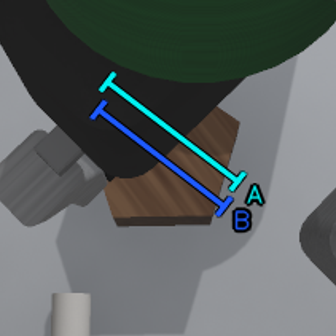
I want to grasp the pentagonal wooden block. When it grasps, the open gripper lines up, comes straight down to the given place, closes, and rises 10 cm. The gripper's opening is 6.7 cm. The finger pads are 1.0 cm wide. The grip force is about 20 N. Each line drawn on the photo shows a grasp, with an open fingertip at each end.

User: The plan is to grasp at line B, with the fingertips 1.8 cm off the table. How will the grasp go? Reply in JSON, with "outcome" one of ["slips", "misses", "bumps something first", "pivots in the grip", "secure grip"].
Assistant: {"outcome": "secure grip"}
